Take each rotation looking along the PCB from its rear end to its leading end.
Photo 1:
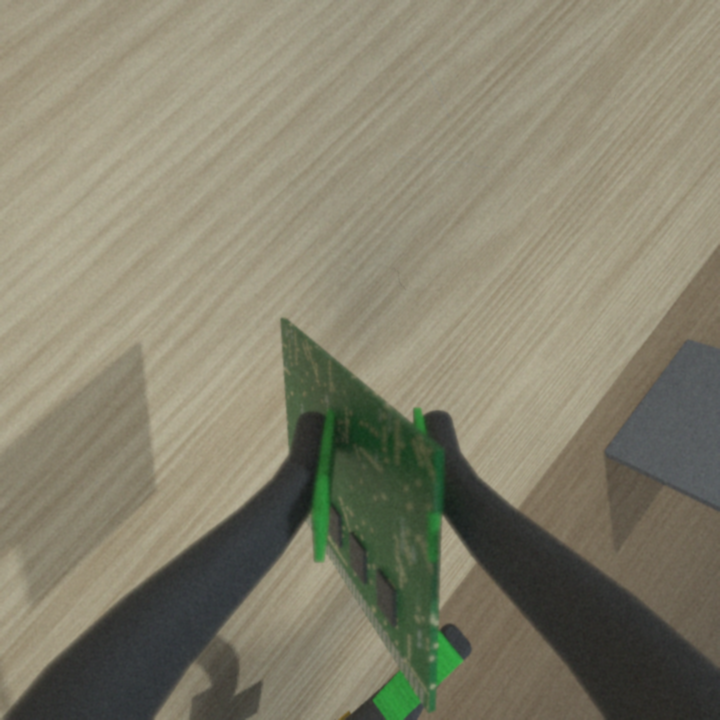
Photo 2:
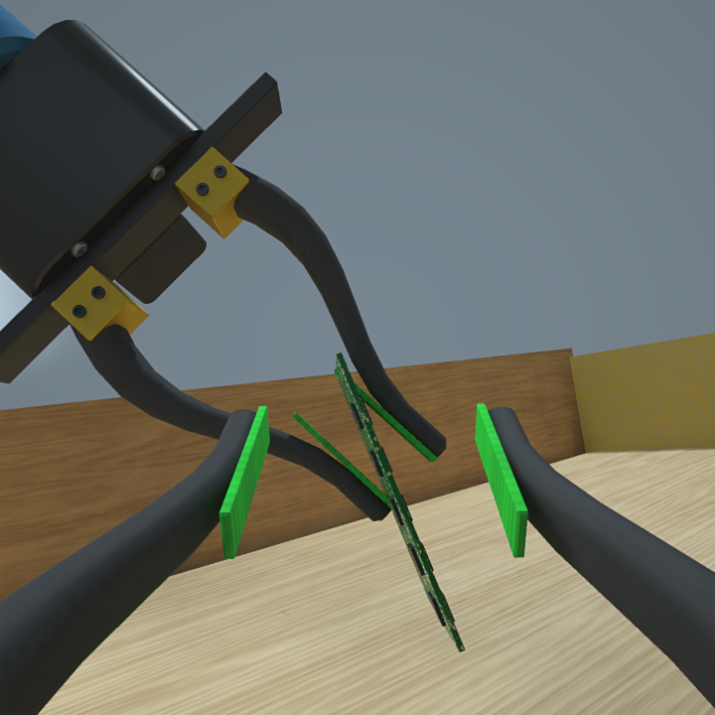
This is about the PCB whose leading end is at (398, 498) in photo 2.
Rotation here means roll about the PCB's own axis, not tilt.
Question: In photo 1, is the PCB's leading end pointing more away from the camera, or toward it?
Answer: away
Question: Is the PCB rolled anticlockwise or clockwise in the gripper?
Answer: anticlockwise
